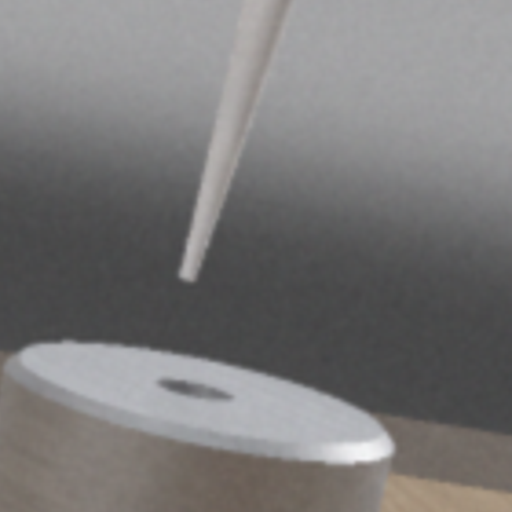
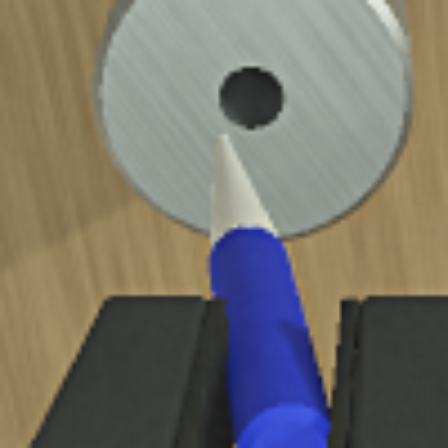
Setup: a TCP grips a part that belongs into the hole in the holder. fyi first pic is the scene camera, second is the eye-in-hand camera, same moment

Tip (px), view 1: (187,279)
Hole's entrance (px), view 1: (193,389)
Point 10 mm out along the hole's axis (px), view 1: (211,303)
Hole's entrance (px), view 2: (251,98)
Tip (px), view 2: (222,140)
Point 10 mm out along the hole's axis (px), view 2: (248,122)
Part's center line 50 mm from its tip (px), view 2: (245,250)
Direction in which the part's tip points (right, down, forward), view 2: [-0.15, -0.27, 0.95]
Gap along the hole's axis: 0.0124 m
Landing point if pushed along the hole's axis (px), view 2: (226,109)
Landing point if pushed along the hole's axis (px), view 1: (165,387)
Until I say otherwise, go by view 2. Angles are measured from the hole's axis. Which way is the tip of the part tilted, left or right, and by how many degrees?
Left, 4.6 degrees
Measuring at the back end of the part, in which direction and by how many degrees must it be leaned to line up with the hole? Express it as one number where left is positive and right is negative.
+4.6°
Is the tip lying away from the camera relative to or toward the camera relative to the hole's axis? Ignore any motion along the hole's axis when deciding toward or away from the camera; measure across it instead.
Away
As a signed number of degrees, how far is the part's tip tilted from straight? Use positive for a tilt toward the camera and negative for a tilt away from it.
-6.5°
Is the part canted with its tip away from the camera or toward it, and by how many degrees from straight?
Tip away from the camera, 6.5°
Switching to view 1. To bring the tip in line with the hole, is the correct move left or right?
Right
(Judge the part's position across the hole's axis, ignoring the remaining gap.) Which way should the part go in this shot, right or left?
It should go right.
